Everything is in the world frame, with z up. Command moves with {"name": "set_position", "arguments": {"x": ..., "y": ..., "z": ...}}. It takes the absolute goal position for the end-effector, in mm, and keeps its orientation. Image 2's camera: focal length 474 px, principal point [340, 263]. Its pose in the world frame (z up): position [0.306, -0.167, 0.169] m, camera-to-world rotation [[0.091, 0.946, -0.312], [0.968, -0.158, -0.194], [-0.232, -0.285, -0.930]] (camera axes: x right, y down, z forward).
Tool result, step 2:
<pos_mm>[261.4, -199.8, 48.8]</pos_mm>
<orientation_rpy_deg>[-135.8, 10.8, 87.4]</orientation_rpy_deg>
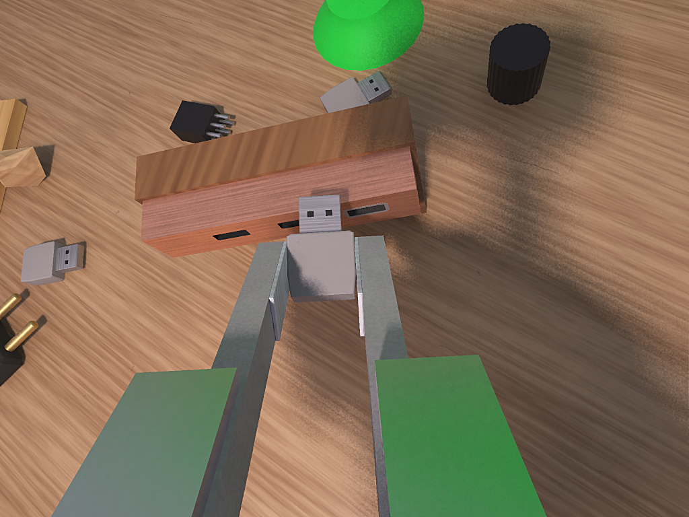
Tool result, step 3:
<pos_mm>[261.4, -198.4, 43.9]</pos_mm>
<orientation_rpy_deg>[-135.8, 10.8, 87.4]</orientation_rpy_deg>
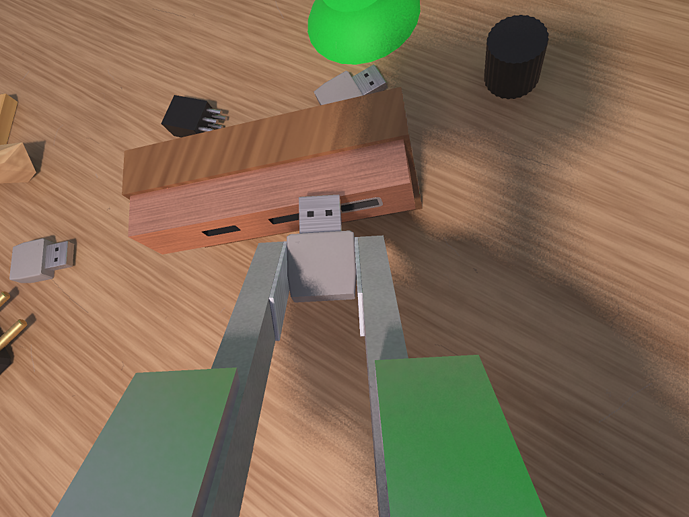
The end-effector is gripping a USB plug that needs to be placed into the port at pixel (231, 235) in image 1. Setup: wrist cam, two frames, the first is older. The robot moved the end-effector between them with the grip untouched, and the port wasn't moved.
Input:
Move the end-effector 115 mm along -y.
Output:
{"name": "set_position", "arguments": {"x": 261.4, "y": -313.4, "z": 43.9}}
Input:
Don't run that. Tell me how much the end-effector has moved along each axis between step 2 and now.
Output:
[0.0, 1.4, -4.9]
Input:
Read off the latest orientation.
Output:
[-135.8, 10.8, 87.4]
